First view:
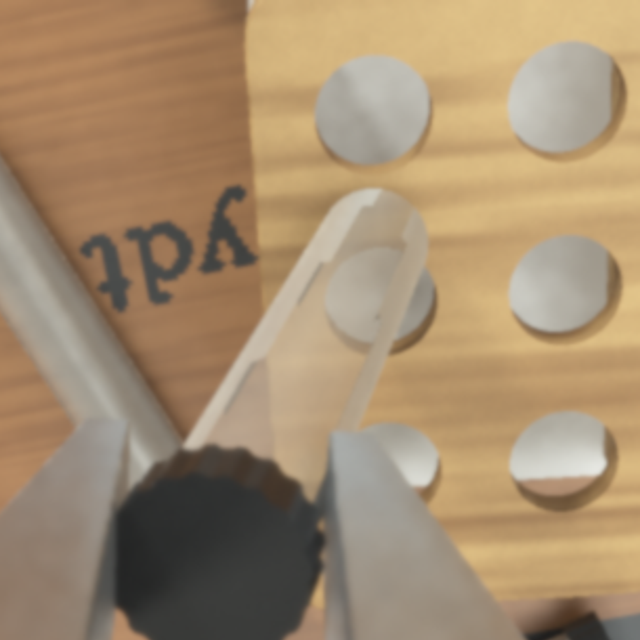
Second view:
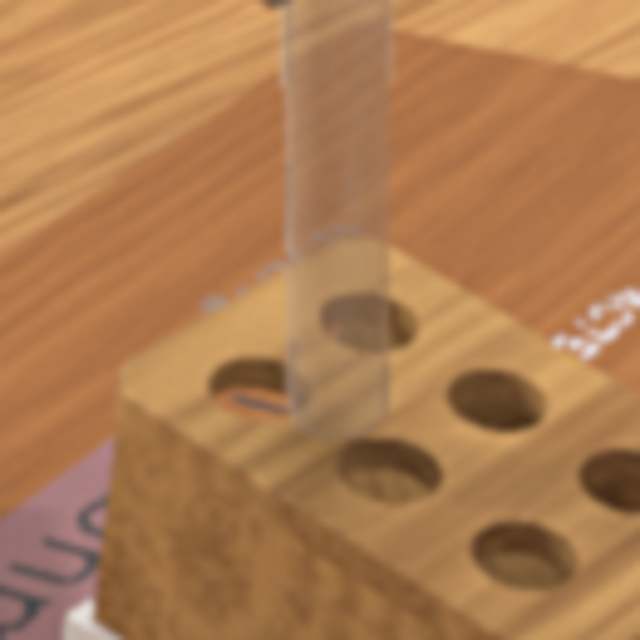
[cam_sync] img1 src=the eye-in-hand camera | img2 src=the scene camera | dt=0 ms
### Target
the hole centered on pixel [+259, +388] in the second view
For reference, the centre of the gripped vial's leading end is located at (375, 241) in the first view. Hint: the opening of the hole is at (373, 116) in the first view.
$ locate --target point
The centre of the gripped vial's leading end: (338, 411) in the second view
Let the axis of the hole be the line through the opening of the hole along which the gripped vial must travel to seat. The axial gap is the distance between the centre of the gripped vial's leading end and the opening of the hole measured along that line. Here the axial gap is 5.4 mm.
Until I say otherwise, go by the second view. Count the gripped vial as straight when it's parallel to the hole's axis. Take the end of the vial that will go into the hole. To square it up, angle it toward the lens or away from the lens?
Toward the lens
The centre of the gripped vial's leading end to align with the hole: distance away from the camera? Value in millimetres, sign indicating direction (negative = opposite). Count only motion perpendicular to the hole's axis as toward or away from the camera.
10
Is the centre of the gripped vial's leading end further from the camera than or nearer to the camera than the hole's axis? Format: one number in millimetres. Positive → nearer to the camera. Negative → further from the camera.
10
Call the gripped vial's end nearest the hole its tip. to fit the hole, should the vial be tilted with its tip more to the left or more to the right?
left
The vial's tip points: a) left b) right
b
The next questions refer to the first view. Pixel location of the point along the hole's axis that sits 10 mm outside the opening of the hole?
(377, 132)
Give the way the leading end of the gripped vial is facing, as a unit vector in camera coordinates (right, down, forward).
[0.19, -0.45, 0.87]
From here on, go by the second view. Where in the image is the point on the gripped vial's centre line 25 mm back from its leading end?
(338, 291)
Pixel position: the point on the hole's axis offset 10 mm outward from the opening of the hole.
(267, 336)
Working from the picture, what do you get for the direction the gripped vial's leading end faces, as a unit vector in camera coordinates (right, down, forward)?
[-0.03, 0.78, 0.63]
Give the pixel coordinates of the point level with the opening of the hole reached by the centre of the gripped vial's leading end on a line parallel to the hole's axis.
(334, 439)
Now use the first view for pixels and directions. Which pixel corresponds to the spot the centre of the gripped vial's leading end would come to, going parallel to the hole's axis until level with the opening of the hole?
(373, 230)
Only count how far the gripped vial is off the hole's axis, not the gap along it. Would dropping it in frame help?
No
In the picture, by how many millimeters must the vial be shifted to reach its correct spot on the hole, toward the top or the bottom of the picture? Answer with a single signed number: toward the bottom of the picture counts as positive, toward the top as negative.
-16 mm
